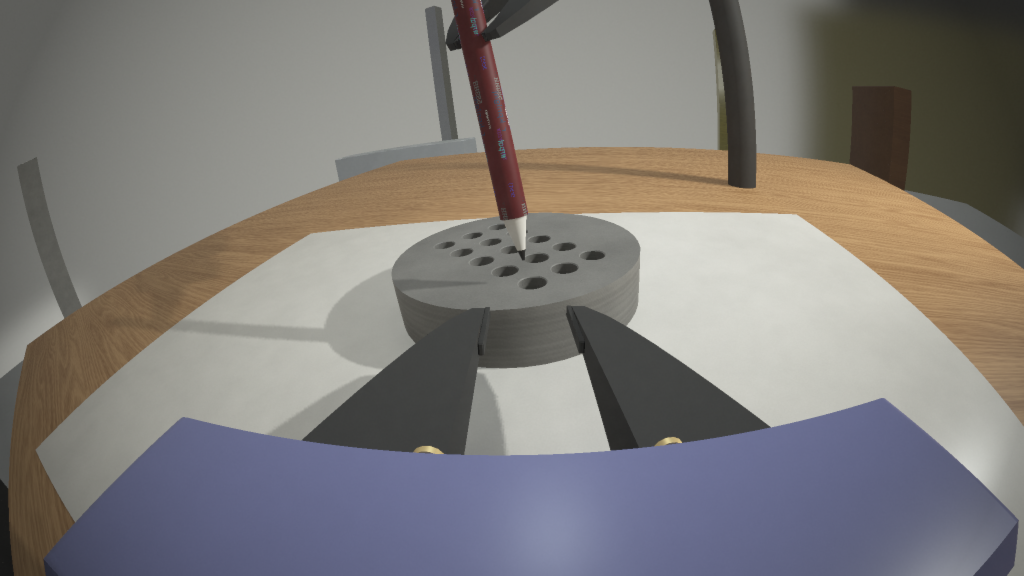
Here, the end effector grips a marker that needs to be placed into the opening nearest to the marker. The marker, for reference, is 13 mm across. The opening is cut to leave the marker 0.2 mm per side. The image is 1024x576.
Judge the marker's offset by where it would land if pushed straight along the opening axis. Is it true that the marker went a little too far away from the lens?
Yes
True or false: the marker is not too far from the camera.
False
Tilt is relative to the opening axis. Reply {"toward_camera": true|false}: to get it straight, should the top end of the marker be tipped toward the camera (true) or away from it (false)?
{"toward_camera": true}
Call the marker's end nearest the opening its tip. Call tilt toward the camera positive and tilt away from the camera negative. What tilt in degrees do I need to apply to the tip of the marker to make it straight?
-6°
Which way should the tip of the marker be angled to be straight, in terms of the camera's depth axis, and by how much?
Away from the camera, 6°
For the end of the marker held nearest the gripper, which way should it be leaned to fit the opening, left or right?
right
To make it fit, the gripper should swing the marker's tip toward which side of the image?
Left
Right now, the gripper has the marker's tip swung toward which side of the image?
Right
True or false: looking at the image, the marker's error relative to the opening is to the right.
False
